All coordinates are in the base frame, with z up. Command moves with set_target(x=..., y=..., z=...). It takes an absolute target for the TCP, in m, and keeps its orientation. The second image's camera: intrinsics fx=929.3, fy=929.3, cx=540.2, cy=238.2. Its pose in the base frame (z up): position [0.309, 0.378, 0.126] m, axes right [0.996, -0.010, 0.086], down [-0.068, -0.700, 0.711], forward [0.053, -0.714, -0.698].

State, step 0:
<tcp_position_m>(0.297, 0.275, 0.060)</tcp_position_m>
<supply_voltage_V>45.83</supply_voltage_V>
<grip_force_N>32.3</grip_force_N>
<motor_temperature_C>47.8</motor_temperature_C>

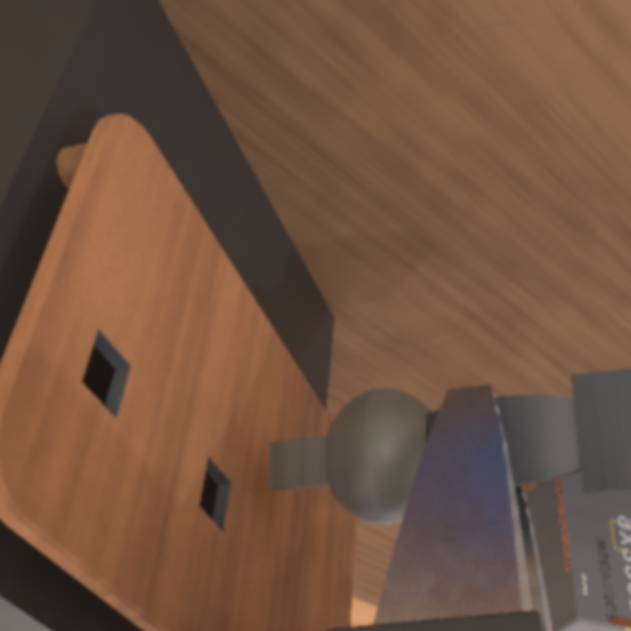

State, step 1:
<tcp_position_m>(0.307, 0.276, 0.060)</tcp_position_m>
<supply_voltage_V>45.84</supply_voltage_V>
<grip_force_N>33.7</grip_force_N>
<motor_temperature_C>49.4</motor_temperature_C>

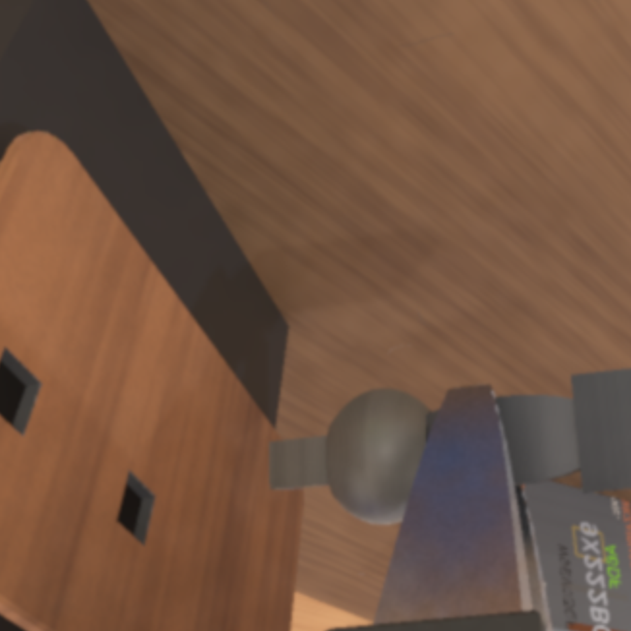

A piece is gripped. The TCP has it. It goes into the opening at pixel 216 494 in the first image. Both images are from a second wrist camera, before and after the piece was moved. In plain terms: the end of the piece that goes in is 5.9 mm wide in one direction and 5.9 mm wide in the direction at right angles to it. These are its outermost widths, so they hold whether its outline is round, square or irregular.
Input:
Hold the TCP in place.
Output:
set_target(x=0.307, y=0.276, z=0.060)

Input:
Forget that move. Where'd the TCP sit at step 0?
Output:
(0.297, 0.275, 0.060)
